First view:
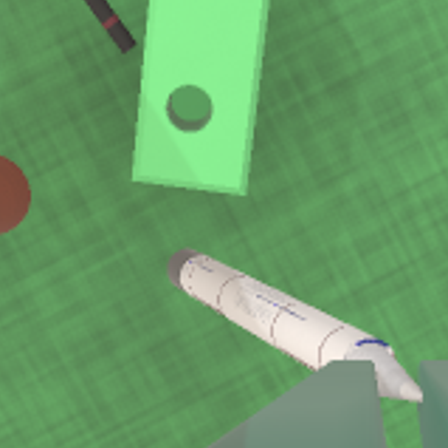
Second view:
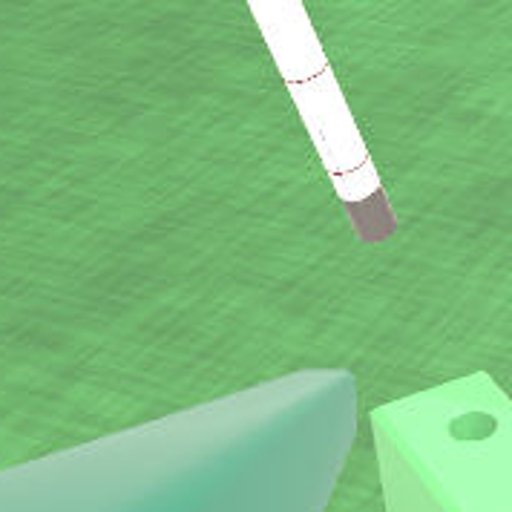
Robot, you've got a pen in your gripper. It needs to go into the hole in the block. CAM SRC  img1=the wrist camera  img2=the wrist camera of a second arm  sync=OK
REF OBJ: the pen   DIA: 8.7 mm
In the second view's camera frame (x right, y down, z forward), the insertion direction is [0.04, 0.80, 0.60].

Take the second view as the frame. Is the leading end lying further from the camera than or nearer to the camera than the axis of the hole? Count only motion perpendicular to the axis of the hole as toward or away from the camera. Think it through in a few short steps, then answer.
Leading end at (379, 231), hole at (472, 425)
Gap along the axis ≈ 31.0 mm
Pushed straight in, it lands at (397, 356)
Its miss has a component of 77.4 px further from the camera
Scale that way ≈ 2.73 px/mm
Offset = 77.4 / 2.73 = 28.4 mm
Final answer: Further
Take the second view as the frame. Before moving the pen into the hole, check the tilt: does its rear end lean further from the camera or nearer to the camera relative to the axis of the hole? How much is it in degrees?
Nearer, 8 degrees
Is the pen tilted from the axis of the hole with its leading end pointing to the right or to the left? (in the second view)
Right
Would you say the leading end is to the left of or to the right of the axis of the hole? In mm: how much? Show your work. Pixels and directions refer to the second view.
Leading end at (379, 231), hole at (472, 425)
Gap along the axis ≈ 31.0 mm
Pushed straight in, it lands at (397, 356)
Its miss has a component of 64.6 px to the left
Scale that way ≈ 4.78 px/mm
Offset = 64.6 / 4.78 = 13.5 mm
Final answer: Left, 13.5 mm
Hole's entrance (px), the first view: (189, 109)
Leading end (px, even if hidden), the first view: (185, 268)
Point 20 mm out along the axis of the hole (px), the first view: (188, 113)
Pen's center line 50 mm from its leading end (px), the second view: (284, 24)
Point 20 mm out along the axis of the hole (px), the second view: (462, 343)
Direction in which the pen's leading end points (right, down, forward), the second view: [0.23, 0.66, 0.71]
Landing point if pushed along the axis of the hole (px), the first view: (187, 246)
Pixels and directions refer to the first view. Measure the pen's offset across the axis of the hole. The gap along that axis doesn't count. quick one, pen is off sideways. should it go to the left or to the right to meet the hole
to the right
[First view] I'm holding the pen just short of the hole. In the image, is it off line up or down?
down
